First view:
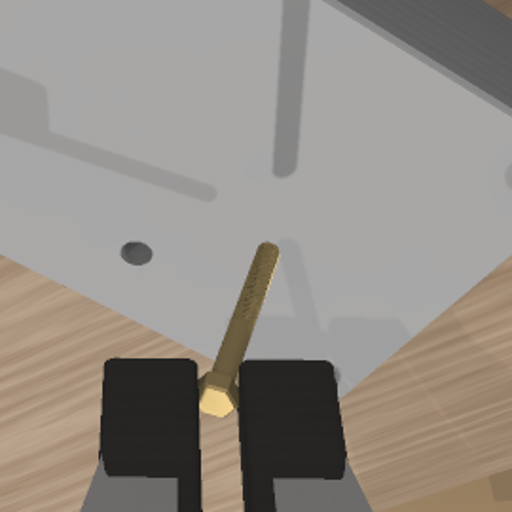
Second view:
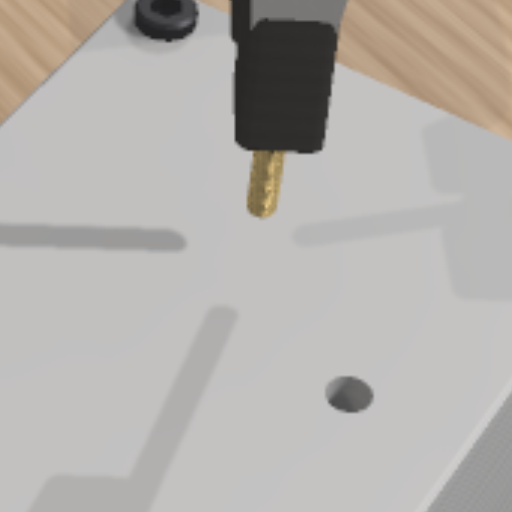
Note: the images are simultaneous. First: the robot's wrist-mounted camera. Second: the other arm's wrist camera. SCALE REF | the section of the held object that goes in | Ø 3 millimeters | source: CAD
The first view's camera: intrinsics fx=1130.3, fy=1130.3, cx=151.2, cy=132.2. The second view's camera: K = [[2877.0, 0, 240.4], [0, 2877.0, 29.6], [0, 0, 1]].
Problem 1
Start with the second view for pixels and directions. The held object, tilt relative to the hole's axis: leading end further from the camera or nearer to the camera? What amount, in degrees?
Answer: further, 13.0°
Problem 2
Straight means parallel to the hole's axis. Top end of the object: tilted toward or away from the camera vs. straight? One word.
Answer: toward
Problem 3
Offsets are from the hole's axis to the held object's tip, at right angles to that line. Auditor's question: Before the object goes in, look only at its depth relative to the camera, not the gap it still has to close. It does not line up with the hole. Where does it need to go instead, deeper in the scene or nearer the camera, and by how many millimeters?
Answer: Nearer the camera, 16.3 mm
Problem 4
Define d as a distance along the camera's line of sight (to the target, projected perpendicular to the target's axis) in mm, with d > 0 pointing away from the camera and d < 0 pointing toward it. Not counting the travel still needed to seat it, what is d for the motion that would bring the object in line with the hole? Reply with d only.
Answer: -16.3
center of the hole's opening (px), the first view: (136, 253)
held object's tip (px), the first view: (269, 250)
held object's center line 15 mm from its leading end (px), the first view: (239, 332)
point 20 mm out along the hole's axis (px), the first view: (119, 365)
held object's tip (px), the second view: (261, 205)
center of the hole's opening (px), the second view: (348, 394)
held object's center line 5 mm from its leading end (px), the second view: (265, 176)
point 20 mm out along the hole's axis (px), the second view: (374, 240)
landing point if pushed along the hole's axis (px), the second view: (255, 254)
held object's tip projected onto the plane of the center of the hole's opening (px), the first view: (269, 216)
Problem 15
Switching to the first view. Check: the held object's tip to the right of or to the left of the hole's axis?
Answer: right
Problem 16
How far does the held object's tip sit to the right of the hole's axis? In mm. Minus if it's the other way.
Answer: 17.4
